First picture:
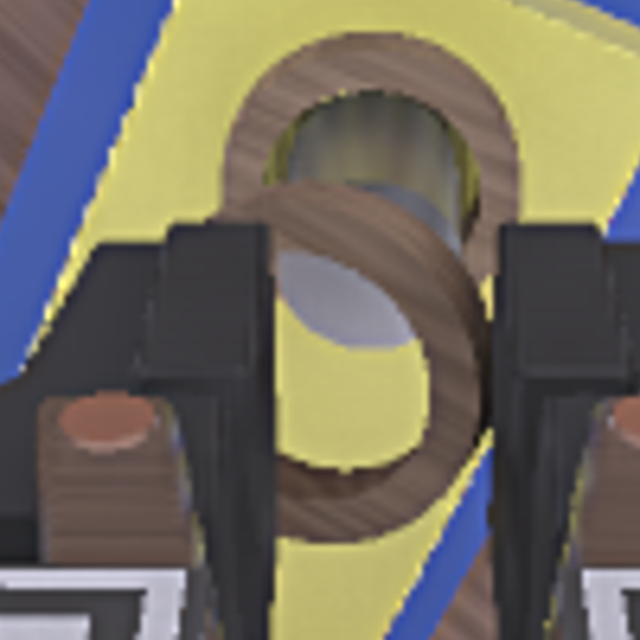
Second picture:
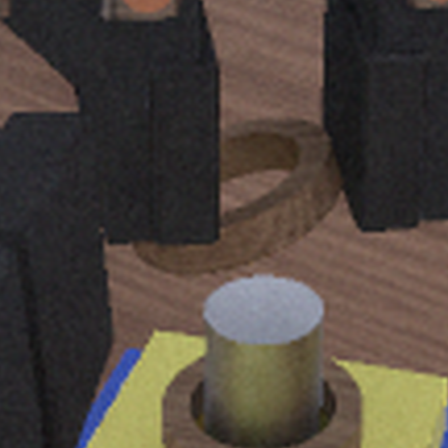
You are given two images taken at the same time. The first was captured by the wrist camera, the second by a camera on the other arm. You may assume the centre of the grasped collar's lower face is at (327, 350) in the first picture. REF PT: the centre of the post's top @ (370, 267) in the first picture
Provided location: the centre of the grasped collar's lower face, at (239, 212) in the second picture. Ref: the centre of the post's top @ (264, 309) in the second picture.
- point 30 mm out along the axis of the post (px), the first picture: (367, 499)
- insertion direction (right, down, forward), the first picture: [0.00, -0.45, 0.89]
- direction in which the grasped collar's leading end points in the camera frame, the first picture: [0.32, -0.35, 0.88]
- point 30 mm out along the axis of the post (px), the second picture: (265, 56)
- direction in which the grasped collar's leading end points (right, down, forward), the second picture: [0.27, 0.84, 0.48]
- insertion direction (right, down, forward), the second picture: [-0.06, 0.86, 0.50]
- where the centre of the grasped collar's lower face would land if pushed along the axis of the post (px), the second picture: (239, 311)
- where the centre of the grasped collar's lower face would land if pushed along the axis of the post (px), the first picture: (332, 266)
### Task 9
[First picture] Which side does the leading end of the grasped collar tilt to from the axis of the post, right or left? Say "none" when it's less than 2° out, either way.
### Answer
right
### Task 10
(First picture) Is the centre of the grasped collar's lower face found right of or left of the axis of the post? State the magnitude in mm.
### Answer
2.6 mm left
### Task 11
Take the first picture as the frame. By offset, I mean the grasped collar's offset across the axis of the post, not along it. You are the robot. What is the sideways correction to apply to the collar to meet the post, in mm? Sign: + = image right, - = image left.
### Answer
+2.6 mm
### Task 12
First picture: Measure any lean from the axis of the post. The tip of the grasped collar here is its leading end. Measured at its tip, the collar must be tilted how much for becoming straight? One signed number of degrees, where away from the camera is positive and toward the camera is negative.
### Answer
-4°
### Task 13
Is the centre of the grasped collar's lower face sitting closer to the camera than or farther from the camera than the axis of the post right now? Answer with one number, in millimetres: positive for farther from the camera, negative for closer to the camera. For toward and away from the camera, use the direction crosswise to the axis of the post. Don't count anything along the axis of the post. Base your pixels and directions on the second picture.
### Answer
-0.3
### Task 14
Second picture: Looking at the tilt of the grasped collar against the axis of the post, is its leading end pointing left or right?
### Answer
right
